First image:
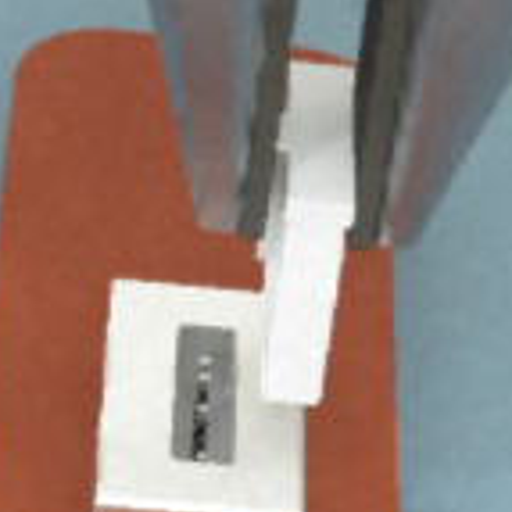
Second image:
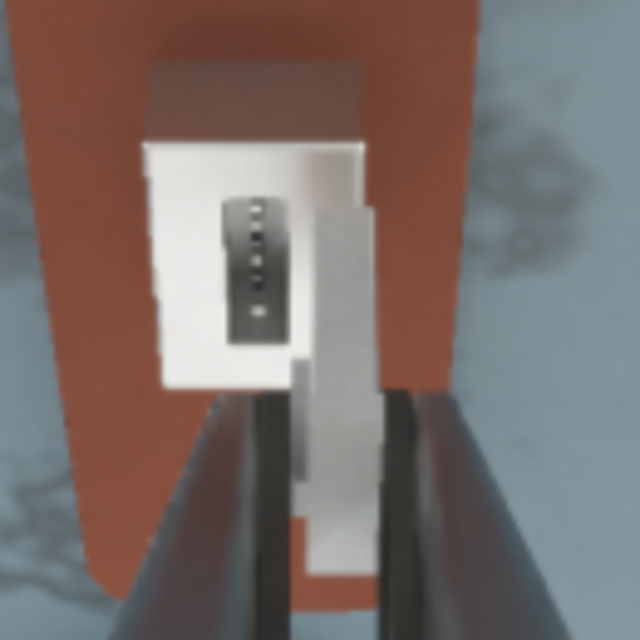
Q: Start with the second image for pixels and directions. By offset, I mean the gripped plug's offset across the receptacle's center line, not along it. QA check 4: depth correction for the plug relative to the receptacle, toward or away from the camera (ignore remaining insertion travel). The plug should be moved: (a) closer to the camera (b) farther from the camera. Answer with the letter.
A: b

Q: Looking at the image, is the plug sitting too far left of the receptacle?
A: No

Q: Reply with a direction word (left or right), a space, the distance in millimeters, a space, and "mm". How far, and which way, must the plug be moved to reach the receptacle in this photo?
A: left 6.4 mm
